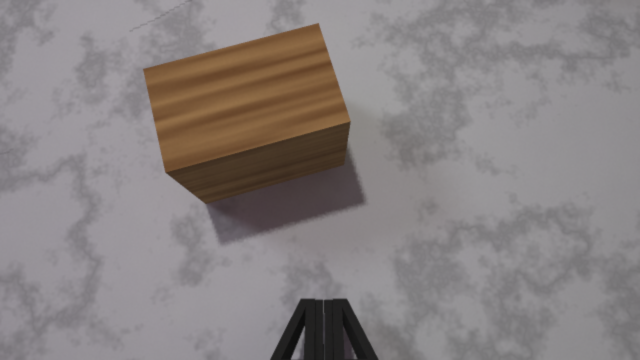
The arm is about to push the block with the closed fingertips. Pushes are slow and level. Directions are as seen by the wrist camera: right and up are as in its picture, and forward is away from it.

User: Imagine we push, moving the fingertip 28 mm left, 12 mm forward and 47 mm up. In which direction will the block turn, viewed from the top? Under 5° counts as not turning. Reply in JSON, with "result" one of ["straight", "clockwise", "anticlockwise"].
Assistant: {"result": "clockwise"}

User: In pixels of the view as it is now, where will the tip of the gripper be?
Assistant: [239, 154]

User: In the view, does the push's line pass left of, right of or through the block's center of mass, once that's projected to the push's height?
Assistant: Left of it

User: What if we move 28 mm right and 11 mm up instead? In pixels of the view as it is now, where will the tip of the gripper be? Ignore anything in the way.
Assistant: [416, 268]
